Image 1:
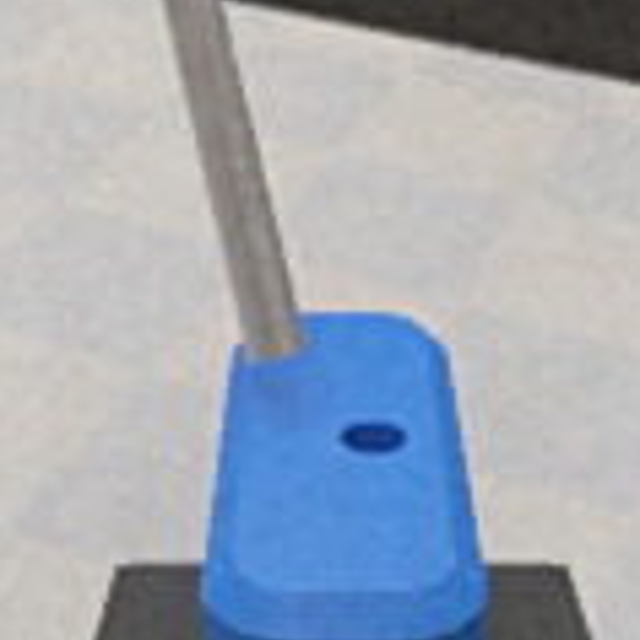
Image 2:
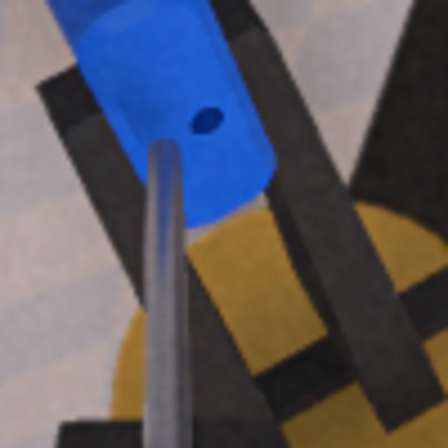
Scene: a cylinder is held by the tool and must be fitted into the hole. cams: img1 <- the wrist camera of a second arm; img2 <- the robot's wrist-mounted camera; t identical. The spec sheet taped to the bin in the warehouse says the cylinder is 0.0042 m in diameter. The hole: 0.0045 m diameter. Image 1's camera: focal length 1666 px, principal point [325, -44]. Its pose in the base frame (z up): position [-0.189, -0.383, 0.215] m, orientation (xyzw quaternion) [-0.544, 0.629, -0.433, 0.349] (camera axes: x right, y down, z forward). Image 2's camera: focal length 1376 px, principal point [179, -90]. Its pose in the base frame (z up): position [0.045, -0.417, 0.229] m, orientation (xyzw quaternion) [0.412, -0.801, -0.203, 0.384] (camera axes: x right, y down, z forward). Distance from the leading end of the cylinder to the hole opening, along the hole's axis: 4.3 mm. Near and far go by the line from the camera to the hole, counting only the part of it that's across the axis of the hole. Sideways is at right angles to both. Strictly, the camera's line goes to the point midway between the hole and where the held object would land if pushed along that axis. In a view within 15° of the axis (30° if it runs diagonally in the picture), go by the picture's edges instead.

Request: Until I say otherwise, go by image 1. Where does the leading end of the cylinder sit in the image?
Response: [278, 355]

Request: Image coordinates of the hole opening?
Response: [373, 437]

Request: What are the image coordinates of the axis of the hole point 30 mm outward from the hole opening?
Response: [376, 3]

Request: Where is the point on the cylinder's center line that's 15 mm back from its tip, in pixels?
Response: [226, 143]

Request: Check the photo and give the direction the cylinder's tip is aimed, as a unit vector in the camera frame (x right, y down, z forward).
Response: [0.24, 0.96, -0.16]

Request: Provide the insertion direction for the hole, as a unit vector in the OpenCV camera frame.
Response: [0.00, 0.98, 0.21]

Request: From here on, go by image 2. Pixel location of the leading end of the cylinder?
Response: [164, 153]

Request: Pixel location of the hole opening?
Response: [207, 121]

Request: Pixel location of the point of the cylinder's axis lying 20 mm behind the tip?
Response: [166, 252]

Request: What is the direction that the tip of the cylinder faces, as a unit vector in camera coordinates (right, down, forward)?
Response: [-0.02, -0.35, 0.94]

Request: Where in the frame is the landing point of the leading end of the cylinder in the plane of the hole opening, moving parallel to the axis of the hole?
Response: [151, 129]

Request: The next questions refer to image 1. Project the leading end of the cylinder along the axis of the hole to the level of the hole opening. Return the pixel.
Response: [278, 413]

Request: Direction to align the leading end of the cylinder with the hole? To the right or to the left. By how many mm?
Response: 6.4 mm right

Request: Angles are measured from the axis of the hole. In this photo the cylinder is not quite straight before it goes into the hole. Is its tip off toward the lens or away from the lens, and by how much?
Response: Toward the lens, 21°

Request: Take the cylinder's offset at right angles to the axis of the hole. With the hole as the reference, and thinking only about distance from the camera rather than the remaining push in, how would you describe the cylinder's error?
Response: Further from the camera than the target

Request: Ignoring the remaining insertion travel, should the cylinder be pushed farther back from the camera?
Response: No.
